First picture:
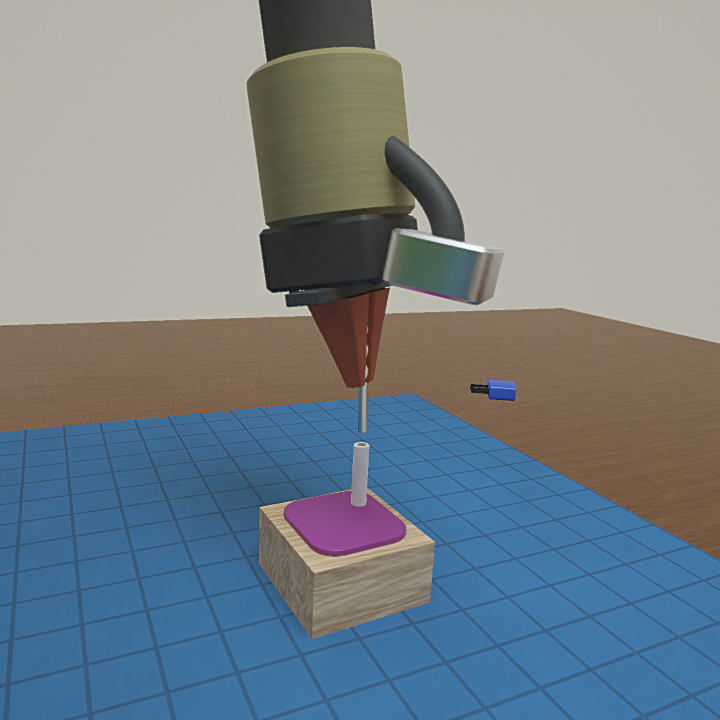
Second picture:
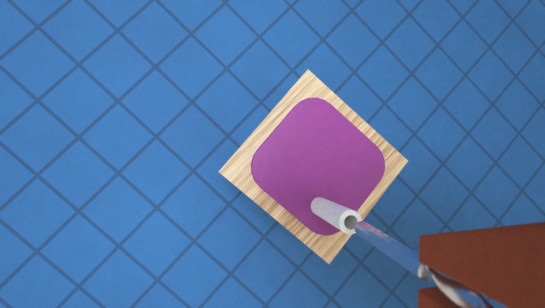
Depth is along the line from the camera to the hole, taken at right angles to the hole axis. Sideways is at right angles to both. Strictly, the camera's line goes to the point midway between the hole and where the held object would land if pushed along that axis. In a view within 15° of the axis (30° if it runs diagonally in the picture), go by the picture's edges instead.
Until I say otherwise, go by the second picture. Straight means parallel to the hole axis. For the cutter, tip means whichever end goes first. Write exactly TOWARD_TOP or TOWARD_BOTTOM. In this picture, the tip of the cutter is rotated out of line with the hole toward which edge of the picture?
TOWARD_TOP

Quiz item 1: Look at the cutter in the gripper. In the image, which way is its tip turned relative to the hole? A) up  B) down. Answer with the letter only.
A

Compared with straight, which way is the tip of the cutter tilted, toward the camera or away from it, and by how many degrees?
Toward the camera, 7°

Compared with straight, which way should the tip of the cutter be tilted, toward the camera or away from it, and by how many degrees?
Away from the camera, 7°
